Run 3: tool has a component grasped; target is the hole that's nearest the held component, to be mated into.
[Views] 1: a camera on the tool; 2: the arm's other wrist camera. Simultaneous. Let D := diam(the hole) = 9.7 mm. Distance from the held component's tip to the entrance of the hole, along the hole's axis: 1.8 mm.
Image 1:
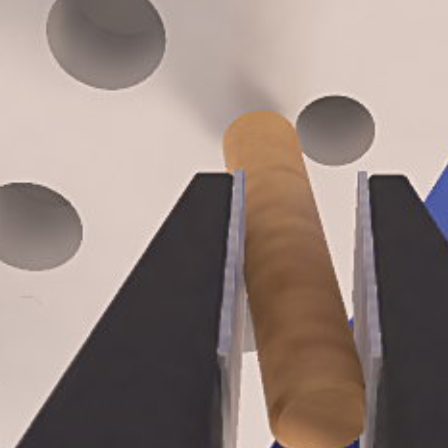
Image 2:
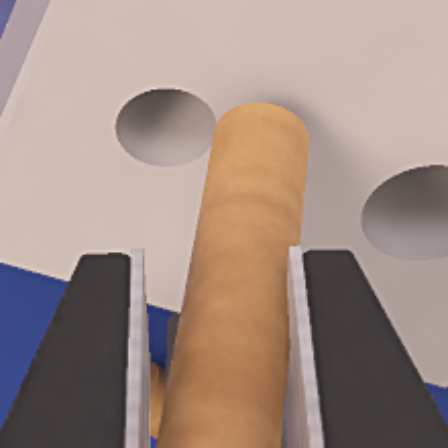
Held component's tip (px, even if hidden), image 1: (259, 141)
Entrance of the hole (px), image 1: (334, 131)
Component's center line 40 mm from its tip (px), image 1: (309, 363)
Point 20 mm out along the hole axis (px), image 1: (339, 224)
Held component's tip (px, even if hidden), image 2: (262, 135)
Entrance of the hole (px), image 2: (166, 128)
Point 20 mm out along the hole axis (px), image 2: (165, 283)
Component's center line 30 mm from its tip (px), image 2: (226, 388)
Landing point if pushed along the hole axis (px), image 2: (261, 123)
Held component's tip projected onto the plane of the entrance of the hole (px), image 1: (260, 134)
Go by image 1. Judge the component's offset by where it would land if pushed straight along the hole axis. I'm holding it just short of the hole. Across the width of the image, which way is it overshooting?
To the left.
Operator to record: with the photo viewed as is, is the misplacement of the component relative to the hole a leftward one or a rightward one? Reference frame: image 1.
Leftward
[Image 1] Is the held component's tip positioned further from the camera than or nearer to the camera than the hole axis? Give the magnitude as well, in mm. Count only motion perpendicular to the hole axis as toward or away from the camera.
Further, 0.5 mm
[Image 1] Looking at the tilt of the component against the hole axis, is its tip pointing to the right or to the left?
Left
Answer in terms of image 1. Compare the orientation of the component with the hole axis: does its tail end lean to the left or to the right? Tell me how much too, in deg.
Right, 8 degrees
